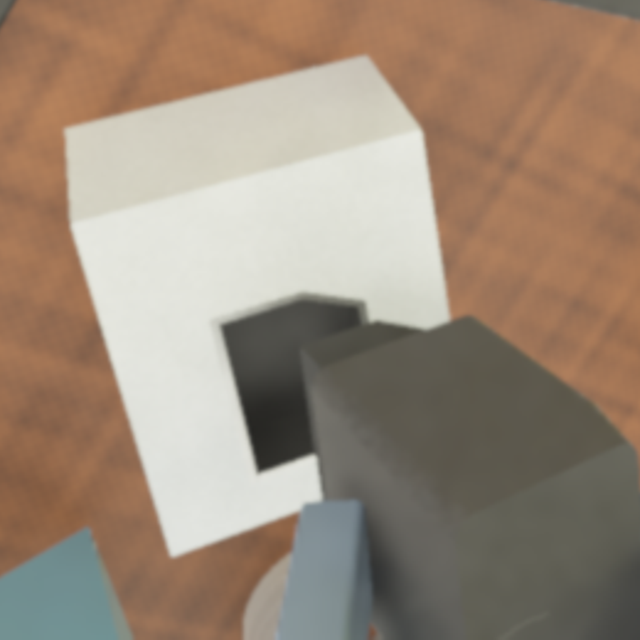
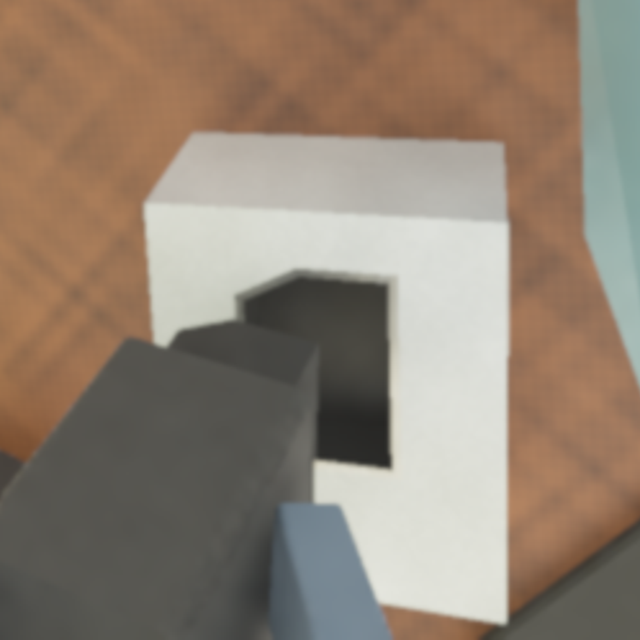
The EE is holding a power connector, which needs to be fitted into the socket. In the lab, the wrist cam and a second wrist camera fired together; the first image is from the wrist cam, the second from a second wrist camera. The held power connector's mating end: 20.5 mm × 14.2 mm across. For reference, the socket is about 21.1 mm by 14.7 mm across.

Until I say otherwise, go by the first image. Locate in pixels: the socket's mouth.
(304, 380)

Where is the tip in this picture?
(374, 410)

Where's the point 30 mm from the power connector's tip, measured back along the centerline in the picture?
(525, 564)

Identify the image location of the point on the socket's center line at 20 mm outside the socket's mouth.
(347, 504)

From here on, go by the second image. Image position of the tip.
(247, 407)

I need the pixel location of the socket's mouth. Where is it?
(317, 371)

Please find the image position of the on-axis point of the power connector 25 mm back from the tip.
(135, 596)

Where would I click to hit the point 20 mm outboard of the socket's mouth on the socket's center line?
(287, 487)

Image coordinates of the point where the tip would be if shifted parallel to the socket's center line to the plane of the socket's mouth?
(261, 364)

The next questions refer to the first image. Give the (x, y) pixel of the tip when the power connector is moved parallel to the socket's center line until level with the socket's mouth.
(354, 364)

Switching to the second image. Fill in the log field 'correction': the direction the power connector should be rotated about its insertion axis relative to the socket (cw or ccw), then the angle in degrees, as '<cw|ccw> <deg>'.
ccw 5

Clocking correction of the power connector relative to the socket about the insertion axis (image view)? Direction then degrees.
CCW 5 deg

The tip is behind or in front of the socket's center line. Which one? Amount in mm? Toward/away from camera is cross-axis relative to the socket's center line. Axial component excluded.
Behind, 1.5 mm

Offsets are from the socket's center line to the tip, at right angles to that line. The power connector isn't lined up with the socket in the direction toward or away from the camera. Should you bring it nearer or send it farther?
Nearer

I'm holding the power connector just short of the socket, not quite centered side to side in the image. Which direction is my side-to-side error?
Leftward.

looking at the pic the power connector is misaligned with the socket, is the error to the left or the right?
to the left

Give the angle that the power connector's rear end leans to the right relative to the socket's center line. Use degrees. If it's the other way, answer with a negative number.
-9

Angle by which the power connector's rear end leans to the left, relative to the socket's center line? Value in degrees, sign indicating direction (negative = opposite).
9

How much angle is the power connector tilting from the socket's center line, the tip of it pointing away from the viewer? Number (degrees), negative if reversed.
-11

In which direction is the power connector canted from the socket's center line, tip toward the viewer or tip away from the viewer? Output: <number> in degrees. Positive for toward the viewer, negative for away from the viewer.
11

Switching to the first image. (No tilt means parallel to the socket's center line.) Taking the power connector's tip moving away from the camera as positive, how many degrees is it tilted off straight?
6°
